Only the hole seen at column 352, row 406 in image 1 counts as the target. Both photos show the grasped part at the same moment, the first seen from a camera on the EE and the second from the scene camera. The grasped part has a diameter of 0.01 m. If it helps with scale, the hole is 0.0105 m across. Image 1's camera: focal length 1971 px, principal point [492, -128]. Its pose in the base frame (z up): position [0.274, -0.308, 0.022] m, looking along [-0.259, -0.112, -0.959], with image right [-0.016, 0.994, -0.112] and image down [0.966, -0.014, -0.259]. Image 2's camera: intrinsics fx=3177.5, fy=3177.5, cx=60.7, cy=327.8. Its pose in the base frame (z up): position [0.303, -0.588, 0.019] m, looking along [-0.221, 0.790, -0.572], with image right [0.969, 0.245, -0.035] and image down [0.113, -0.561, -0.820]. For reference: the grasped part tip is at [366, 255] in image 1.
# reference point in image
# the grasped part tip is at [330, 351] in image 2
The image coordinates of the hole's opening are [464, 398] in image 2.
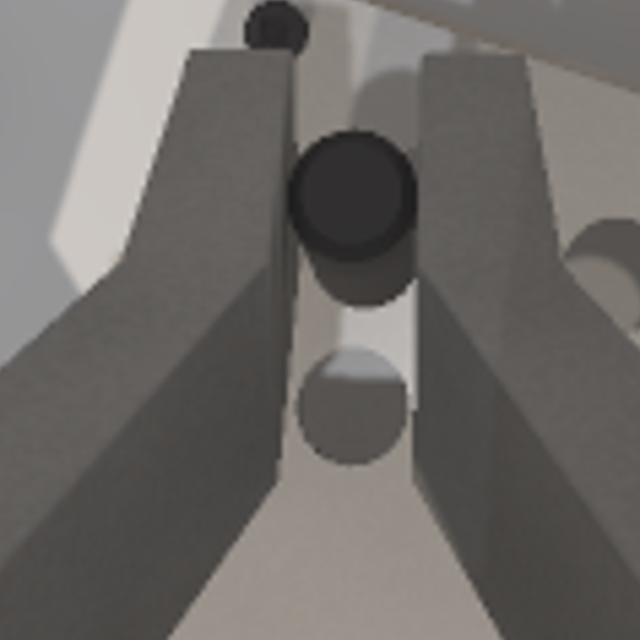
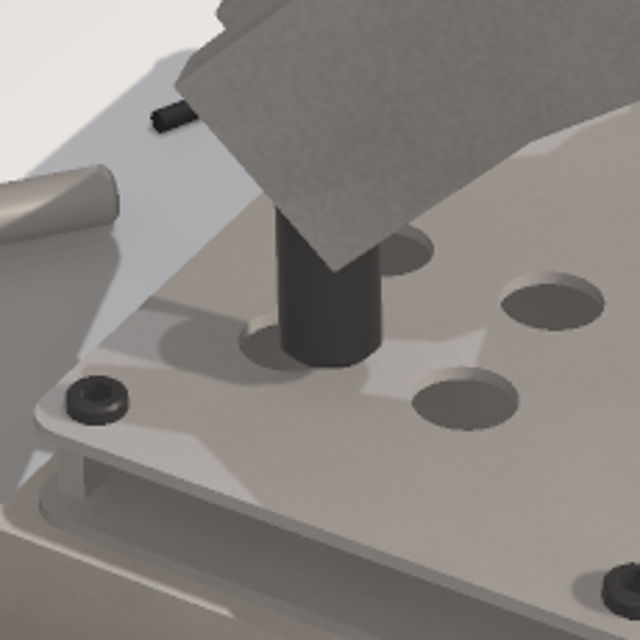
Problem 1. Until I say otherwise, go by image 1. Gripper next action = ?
Tilt the grasped part's tail end 8° to the left and 3° toward the bottom of the picture, pivoting on its tip. Move the grasped part 1.5 mm to the left and 13.2 mm toward the bottom of the picture. Then push it straight in.
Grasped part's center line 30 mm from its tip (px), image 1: [354, 203]
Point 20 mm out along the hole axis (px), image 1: [308, 405]
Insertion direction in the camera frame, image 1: [0.11, 0.26, 0.96]
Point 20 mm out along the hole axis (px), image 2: [472, 223]
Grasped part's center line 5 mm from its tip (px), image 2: [329, 305]
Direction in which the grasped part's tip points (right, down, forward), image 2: [0.06, 0.90, 0.44]
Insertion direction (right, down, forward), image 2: [0.03, 0.82, 0.57]
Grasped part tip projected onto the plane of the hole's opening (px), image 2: [330, 374]
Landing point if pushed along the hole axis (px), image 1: [371, 257]

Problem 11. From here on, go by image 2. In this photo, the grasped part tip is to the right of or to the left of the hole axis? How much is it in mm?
Left, 13.0 mm
